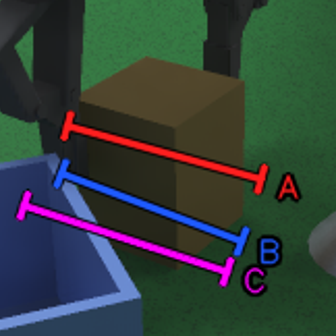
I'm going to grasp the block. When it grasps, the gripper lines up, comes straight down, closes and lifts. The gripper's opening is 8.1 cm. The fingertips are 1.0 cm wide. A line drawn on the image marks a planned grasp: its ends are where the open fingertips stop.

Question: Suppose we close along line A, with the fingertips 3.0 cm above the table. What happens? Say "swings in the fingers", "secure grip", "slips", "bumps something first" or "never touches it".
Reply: secure grip
